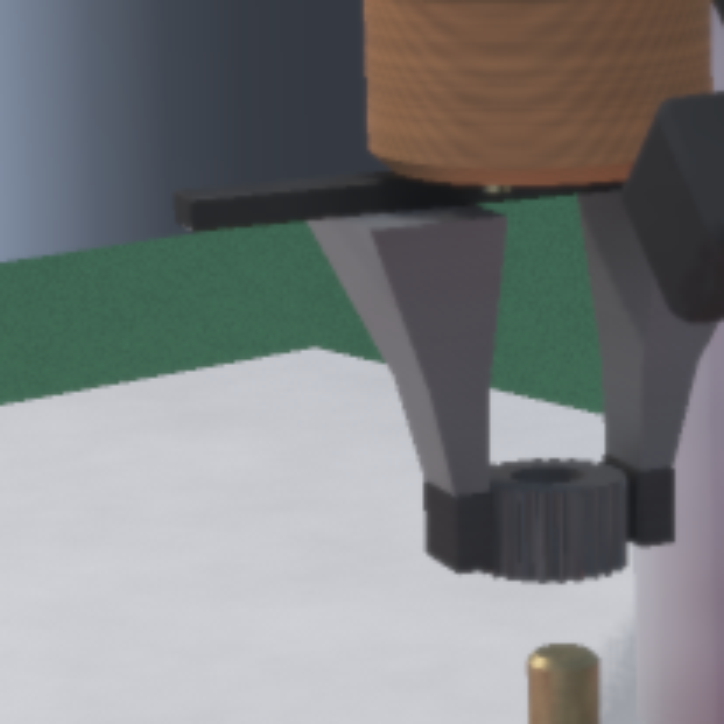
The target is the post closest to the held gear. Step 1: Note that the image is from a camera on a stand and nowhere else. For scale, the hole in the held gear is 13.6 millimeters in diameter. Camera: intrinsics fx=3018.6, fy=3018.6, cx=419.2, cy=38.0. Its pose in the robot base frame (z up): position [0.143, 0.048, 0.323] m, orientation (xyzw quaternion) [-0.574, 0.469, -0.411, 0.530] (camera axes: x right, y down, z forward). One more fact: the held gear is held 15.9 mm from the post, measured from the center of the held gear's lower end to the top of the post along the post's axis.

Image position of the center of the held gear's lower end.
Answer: (550, 563)
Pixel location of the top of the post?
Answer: (562, 651)
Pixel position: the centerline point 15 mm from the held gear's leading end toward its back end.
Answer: (548, 482)
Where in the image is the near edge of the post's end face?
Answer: (563, 660)
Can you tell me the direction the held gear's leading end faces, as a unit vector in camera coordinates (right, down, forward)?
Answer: [0.02, 1.00, 0.08]
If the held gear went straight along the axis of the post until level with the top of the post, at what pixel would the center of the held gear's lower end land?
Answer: (551, 648)
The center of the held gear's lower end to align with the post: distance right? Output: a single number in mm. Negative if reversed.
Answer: 2.0
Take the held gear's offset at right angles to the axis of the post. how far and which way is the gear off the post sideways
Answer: 2.0 mm left
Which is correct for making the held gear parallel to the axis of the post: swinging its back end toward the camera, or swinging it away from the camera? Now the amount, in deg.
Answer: Toward, 1.0 degrees
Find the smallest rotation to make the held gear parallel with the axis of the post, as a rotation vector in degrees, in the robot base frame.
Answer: [0, -1, 0]
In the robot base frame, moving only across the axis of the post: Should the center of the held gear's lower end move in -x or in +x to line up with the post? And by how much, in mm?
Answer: -x, 1.4 mm
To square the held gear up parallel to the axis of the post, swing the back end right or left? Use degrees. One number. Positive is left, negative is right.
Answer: 0.3
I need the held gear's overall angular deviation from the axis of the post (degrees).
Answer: 1.1 degrees
